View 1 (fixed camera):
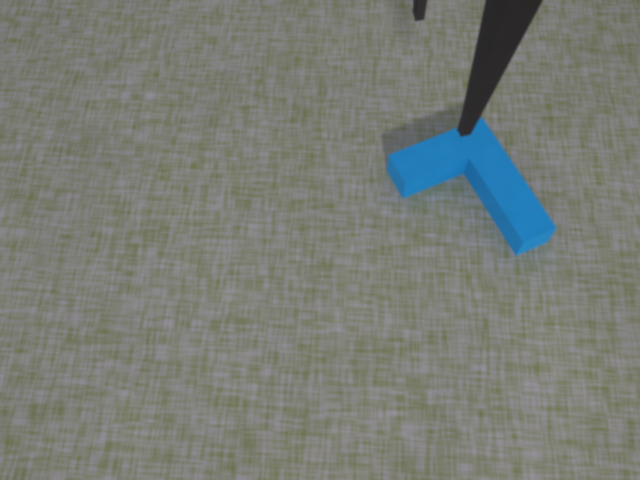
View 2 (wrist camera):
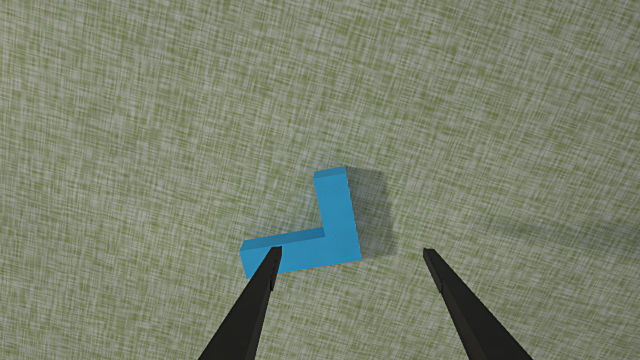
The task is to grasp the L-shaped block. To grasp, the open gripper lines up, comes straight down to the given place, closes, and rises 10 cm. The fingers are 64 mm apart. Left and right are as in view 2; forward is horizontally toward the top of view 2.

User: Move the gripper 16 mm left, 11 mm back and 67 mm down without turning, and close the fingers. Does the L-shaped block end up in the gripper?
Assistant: Yes.

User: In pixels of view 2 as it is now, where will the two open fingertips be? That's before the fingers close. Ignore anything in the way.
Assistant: (268, 217) and (371, 218)

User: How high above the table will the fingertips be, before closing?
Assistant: 9 mm
